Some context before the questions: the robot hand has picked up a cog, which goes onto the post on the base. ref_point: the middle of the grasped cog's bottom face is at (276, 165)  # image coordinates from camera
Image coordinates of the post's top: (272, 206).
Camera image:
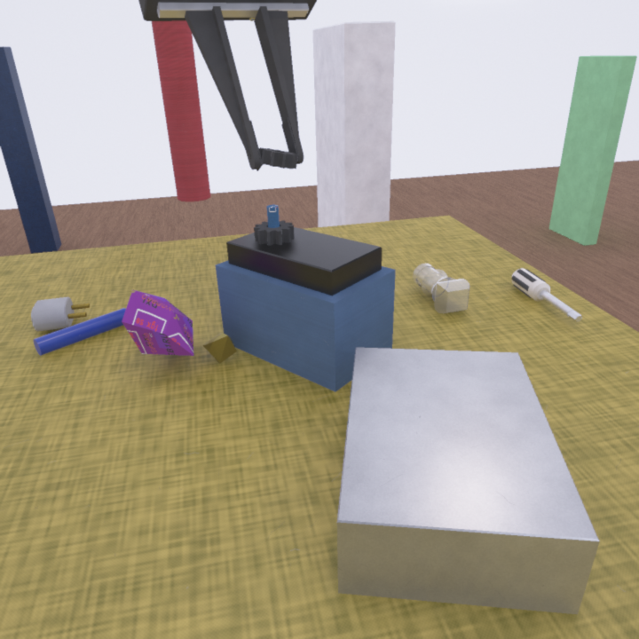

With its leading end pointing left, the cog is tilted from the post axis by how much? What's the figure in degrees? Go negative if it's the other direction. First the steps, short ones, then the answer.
Leading end at (276, 165)
10 mm back along its center line: (278, 151)
If it were straight, that would be at (275, 151)
The difference has a component of 2.8 px right
At about 1.35 px/mm, that's 2.8 / 1.35 = 2.1 mm
Its back end leans asin(2.1 / 10) = 12° that way, so its leading end points left
Answer: 12

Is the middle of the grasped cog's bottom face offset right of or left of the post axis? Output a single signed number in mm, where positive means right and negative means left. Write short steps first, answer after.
Leading end at (276, 165), post at (272, 206)
Gap along the axis ≈ 24.3 mm
Pushed straight on, it lands at (278, 197)
Its miss has a component of 6.8 px right
Scale that way ≈ 1.34 px/mm
Offset = 6.8 / 1.34 = 5.1 mm
Answer: 5.1

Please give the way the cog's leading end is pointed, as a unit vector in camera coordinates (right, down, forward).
[-0.17, 0.92, 0.36]

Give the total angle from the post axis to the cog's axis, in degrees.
13
